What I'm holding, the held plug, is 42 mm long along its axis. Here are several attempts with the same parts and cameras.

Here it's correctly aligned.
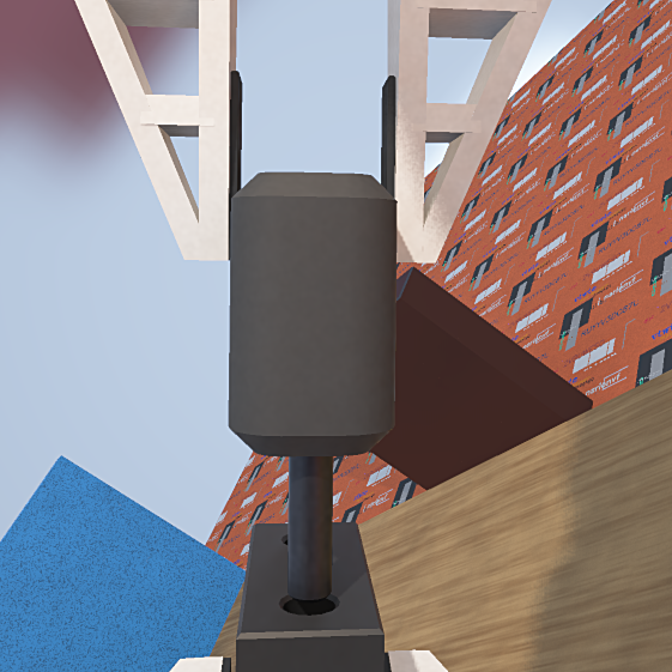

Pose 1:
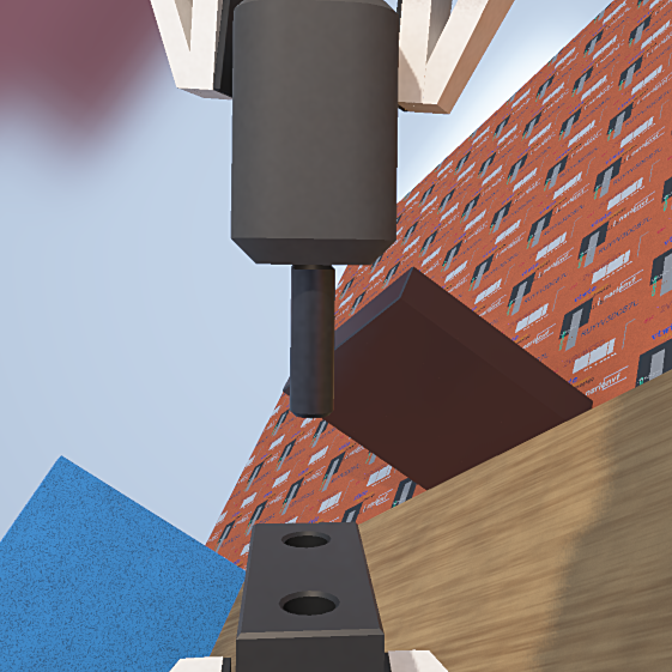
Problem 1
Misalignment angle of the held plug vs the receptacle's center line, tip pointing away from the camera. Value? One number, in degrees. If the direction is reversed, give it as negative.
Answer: 0
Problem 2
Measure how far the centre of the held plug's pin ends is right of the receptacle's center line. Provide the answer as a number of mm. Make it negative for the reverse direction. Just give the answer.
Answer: 0.0
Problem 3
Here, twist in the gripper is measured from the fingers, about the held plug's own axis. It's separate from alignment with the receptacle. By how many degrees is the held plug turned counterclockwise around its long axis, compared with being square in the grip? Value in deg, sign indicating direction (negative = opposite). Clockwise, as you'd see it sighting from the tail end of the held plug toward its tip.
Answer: +23
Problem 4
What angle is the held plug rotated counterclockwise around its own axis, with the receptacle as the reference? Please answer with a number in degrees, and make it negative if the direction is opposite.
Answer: 0
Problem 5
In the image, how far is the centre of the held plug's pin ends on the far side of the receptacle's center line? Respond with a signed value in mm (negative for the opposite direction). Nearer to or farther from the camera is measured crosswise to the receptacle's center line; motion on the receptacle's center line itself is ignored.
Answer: +0.2
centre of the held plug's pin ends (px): (309, 398)
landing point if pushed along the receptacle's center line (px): (307, 567)

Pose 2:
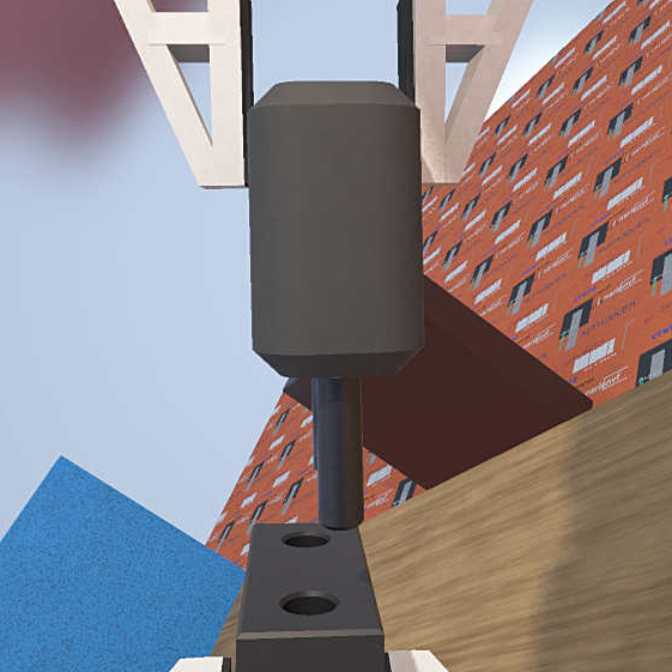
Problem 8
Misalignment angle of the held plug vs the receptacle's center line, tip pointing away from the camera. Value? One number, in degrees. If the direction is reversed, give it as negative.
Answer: +1
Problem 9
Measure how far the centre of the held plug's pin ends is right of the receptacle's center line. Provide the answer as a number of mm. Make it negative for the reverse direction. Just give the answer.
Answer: +3.0
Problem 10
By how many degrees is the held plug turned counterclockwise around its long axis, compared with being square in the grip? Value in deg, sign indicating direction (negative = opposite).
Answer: 0
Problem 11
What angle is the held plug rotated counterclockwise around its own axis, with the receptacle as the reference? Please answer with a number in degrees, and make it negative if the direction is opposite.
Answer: 0
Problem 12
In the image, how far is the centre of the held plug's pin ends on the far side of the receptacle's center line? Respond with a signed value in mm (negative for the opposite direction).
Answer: -3.0
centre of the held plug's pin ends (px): (336, 495)
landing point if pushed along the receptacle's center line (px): (335, 577)

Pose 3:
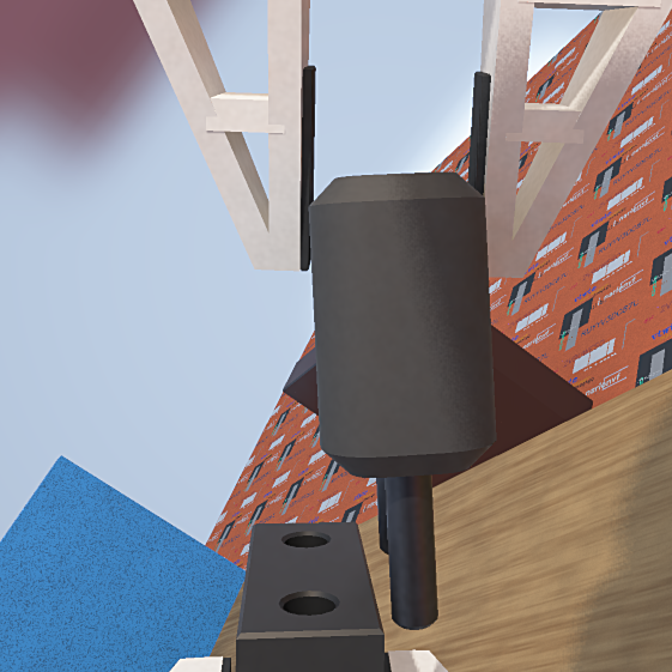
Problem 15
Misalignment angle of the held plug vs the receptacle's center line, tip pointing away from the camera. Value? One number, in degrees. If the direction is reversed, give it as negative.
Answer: 0
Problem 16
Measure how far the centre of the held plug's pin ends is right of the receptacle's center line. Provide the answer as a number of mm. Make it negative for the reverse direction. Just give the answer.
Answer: +10.6
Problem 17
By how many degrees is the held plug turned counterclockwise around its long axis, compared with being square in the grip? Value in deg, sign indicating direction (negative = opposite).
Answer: +2
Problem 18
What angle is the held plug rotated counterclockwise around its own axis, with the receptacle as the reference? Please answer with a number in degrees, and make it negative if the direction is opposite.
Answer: -2
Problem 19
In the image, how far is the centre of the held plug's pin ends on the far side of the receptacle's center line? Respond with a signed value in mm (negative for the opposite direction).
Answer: -5.0
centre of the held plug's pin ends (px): (406, 582)
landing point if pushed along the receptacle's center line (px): (406, 585)

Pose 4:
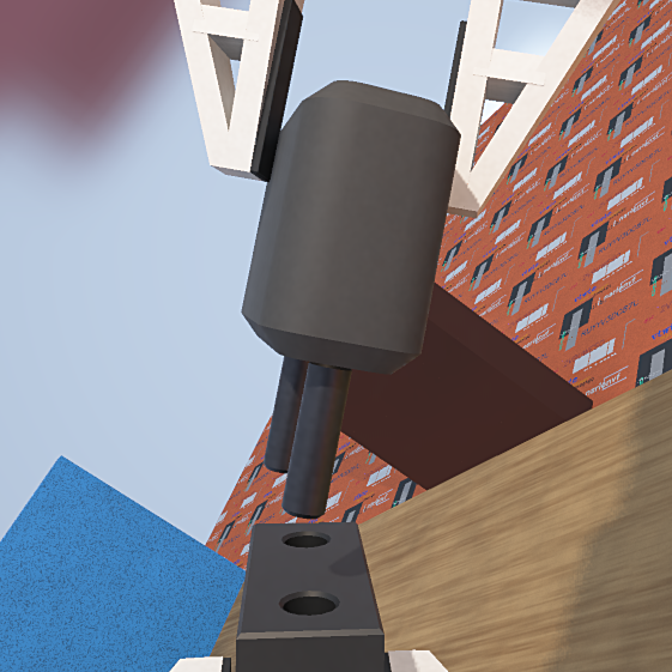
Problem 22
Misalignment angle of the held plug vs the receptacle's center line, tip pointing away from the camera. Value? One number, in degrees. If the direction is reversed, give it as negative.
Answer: -3
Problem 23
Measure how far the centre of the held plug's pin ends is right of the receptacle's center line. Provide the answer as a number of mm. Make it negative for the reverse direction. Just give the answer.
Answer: -2.0
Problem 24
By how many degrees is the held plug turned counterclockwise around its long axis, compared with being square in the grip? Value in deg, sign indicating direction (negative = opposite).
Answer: +19
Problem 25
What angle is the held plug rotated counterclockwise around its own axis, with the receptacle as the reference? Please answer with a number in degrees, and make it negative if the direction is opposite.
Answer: +7
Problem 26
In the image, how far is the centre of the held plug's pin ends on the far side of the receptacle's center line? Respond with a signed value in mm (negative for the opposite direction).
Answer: -1.5
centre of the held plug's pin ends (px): (290, 489)
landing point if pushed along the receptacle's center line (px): (289, 573)

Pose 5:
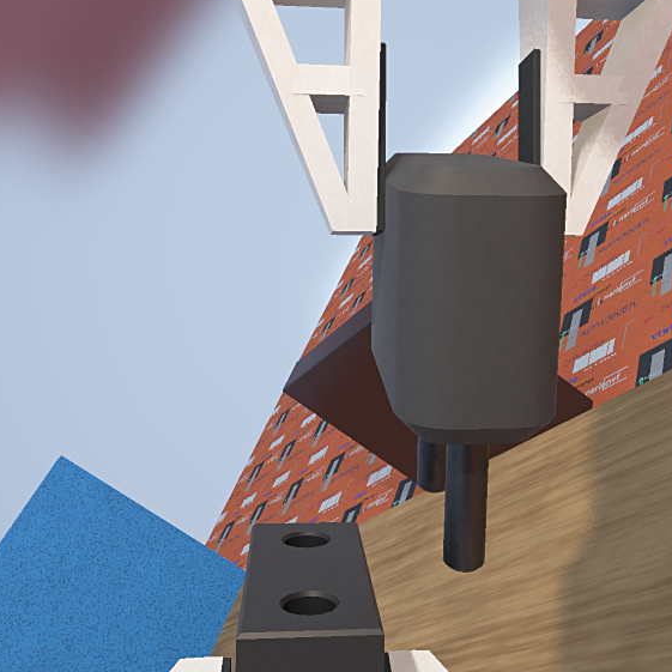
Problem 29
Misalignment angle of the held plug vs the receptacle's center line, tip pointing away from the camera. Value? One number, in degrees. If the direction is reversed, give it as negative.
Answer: +9
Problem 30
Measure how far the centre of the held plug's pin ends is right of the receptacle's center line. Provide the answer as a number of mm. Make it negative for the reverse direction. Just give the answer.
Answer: +15.6
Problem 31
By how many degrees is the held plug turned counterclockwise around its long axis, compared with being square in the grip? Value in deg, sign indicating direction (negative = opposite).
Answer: 0
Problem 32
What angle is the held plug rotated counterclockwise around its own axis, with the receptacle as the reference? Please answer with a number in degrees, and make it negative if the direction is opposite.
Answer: 0
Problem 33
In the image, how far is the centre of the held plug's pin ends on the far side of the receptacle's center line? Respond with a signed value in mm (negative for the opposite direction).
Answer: +4.3
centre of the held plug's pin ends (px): (447, 522)
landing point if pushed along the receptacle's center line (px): (446, 555)

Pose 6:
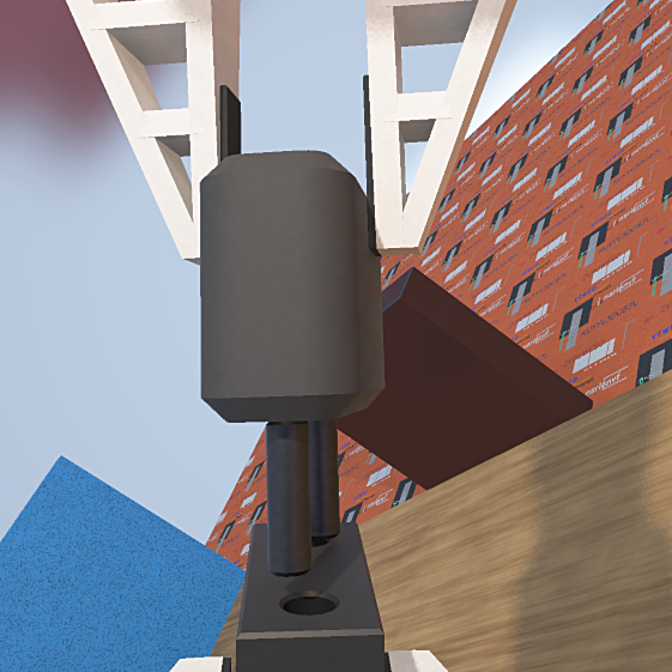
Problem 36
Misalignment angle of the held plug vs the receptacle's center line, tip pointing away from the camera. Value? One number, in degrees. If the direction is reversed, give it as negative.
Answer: -8
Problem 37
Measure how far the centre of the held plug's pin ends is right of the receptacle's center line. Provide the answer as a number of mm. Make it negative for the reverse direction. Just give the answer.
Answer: 0.0
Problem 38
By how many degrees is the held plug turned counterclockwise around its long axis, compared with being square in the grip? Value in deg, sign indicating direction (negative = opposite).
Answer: 0
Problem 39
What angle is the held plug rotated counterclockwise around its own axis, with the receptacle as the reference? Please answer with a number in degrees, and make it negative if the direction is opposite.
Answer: -12
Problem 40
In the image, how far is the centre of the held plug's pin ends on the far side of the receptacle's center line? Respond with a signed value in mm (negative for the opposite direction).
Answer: -0.2
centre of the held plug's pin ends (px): (307, 553)
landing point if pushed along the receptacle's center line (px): (307, 568)

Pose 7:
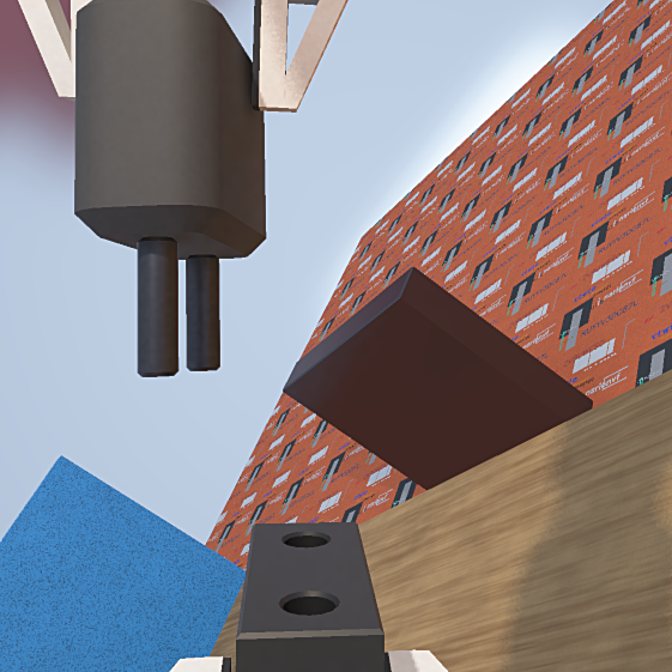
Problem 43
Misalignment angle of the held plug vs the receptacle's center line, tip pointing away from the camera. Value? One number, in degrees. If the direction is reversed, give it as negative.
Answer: -6
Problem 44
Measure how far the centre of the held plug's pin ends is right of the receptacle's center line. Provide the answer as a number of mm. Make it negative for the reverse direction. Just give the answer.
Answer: -14.4
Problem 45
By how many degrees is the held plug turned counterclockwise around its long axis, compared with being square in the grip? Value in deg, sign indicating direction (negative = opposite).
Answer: -9
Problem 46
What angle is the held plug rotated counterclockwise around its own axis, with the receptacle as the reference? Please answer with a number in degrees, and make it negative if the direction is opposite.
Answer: -9
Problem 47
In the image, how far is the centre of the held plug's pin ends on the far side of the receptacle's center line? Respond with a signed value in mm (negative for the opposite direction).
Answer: +9.7
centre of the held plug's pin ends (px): (182, 373)
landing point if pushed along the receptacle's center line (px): (180, 543)
